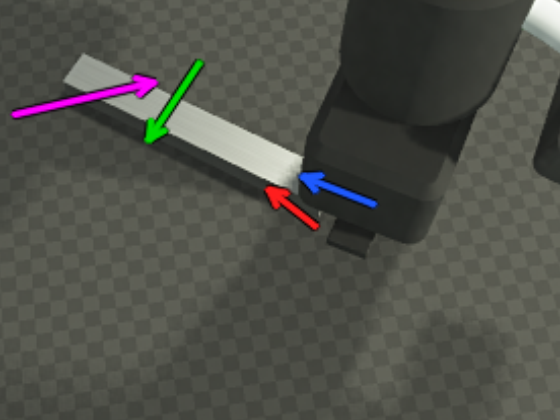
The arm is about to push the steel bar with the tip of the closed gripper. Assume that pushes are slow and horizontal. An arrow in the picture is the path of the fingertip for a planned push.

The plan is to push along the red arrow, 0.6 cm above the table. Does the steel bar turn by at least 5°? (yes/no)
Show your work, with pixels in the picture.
The push goes from (315, 226) to (268, 189).
In the picture, it goes mostly left.
The center of mass is at (197, 133).
The push's line passes through the center of mass.
Pushing left, through the center of mass, slides it with almost no turn.
Answer: no
